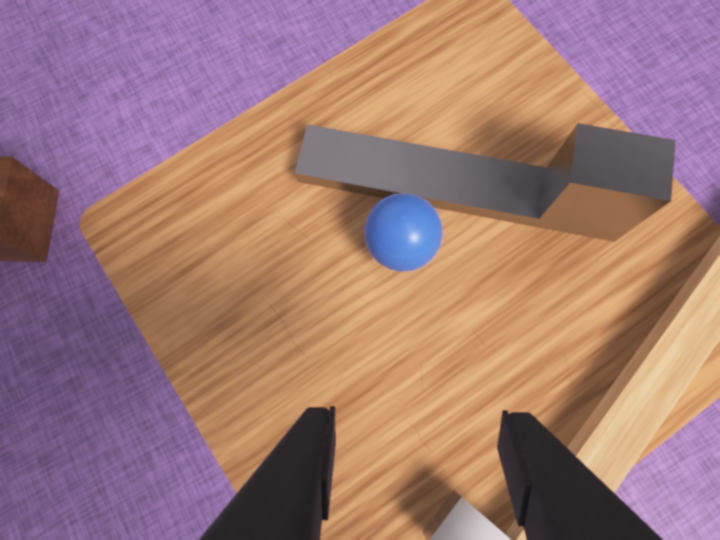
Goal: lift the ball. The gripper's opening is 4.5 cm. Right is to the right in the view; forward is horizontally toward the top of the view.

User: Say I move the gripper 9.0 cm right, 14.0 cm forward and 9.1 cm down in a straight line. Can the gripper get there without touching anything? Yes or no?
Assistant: No
